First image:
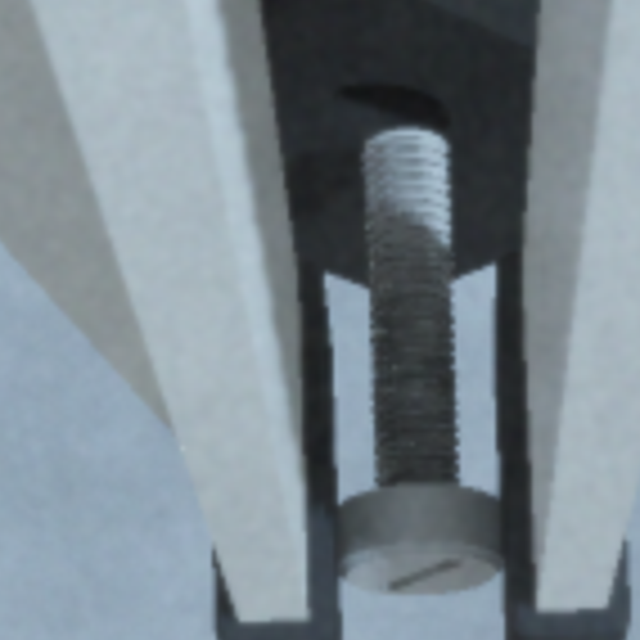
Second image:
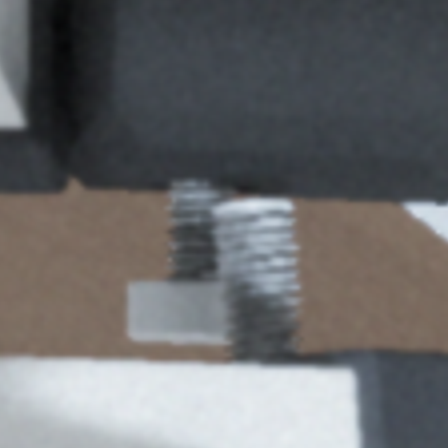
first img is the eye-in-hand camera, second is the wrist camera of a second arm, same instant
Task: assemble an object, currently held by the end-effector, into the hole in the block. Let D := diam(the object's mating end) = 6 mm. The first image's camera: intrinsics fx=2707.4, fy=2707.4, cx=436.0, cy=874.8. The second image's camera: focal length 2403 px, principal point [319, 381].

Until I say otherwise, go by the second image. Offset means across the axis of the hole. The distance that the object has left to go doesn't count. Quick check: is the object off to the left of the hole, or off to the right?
It's off to the right.
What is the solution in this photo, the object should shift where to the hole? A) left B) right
A
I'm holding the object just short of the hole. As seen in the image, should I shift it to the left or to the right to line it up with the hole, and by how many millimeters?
To the left, 1.0 mm
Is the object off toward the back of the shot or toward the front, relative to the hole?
Toward the front
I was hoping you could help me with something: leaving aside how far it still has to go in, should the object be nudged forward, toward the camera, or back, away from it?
back
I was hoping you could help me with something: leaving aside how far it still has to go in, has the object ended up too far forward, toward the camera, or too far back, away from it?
forward
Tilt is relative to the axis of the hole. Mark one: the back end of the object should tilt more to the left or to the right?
left
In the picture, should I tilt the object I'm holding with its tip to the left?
No
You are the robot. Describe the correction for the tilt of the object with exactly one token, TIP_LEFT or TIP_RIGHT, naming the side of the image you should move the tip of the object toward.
TIP_RIGHT
